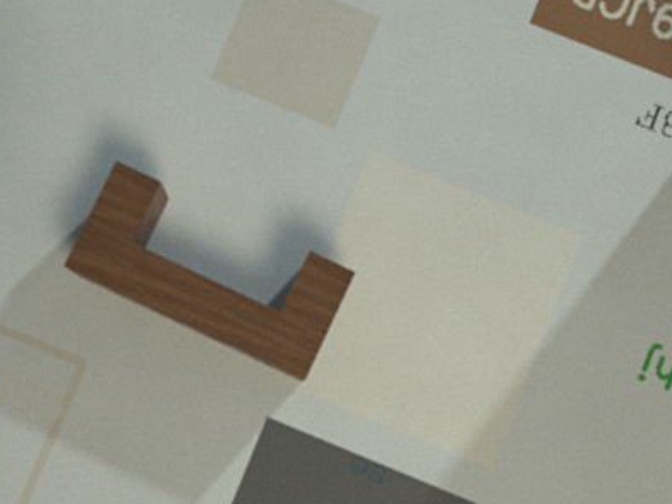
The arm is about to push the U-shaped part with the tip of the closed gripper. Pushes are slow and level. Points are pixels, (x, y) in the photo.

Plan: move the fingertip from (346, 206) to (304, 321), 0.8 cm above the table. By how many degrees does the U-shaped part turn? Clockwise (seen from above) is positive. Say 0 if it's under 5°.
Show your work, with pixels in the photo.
In the photo, it goes mostly down.
The center of mass is at (205, 286).
The push's line passes right of the center of mass.
Pushing down, right of the center of mass, turns it clockwise.
Answer: 25
